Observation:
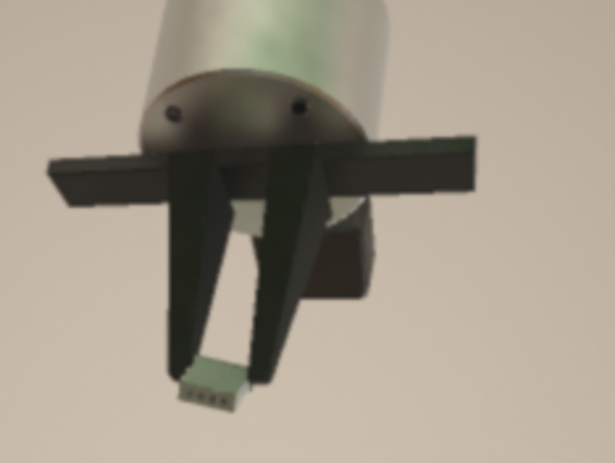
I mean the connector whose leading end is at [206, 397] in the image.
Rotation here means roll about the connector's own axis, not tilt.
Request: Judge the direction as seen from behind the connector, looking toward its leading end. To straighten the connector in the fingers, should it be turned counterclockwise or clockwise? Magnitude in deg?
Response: clockwise, 13°
